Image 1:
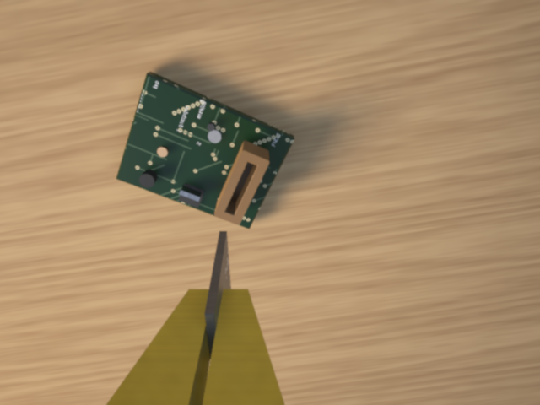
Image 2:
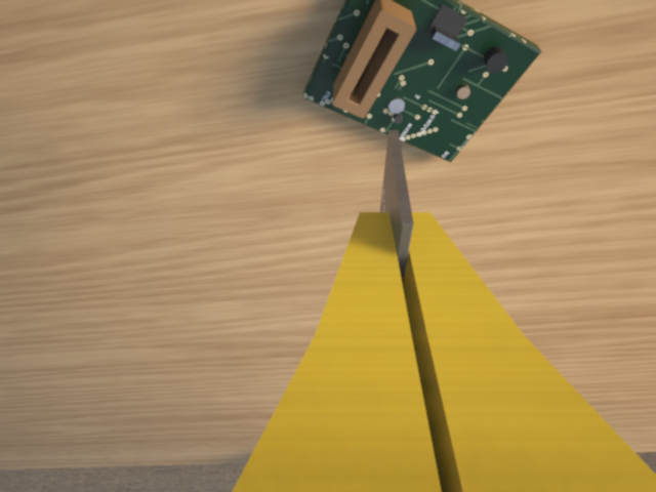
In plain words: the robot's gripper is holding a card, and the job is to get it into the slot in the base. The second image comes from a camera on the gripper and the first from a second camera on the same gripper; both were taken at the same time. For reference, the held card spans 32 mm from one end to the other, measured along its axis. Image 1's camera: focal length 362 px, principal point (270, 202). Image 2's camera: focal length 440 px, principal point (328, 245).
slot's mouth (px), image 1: (240, 189)
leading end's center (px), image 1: (225, 263)
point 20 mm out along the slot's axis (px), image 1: (238, 211)
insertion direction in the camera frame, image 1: [-0.02, -0.45, 0.89]
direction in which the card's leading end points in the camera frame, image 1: [-0.02, -0.48, 0.88]
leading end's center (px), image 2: (388, 173)
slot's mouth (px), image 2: (371, 69)
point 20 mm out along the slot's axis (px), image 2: (374, 99)
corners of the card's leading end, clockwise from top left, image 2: (388, 129), (398, 129), (387, 211), (379, 211)
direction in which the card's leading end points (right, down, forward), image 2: [0.03, -0.70, 0.71]
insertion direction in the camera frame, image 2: [0.03, -0.73, 0.69]
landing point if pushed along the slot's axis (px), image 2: (376, 71)
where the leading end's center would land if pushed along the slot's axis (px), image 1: (236, 188)
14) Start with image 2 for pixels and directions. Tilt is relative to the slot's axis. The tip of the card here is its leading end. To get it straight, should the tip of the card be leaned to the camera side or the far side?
Lean it 2.0° to the camera side.
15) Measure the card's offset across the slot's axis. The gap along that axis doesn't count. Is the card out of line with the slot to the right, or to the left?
right
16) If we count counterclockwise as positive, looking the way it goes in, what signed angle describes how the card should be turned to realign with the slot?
-25.0°
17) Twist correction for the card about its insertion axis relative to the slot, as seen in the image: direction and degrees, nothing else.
clockwise 25.0°
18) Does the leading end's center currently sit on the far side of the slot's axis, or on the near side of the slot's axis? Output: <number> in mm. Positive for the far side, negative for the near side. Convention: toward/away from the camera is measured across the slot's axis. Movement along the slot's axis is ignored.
0.9
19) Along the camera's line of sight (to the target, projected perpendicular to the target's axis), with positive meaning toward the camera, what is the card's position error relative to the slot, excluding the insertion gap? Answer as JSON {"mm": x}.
{"mm": -0.9}
